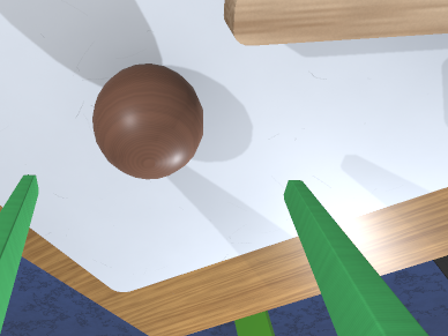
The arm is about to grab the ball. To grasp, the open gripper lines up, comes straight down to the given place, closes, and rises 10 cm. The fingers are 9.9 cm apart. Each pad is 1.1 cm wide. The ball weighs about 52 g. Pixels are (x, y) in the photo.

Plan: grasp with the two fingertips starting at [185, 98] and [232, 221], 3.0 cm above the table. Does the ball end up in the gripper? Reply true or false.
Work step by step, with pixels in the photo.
Way in: a finger hits the ball at [178, 128].
Answer: false
